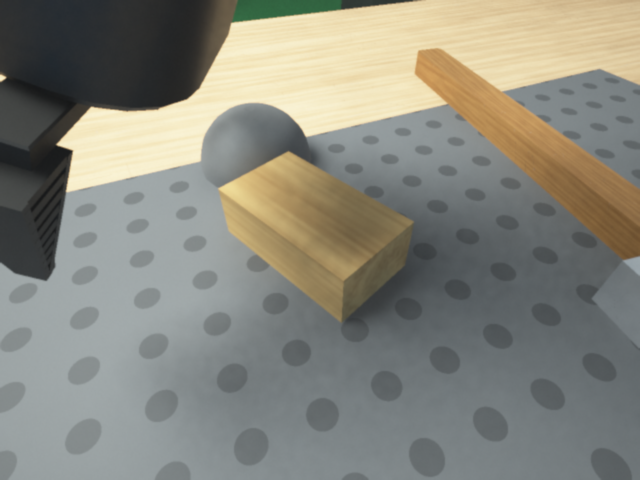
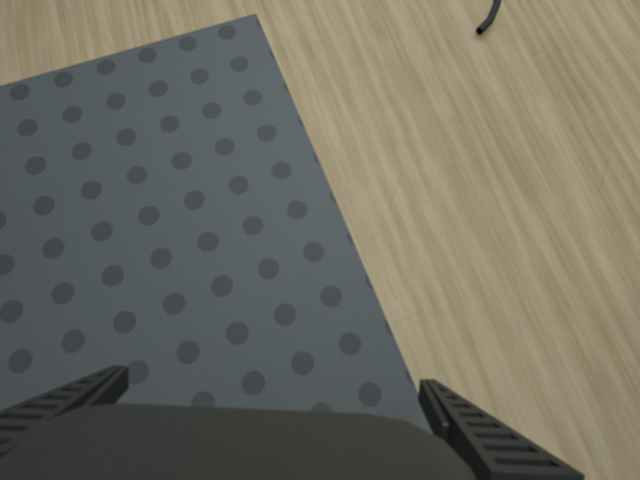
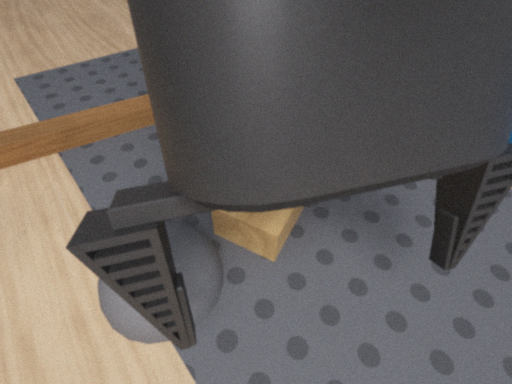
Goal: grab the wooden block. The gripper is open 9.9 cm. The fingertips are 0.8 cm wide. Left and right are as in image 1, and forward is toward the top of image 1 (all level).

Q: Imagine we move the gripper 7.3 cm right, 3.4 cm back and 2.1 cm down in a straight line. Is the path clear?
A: No
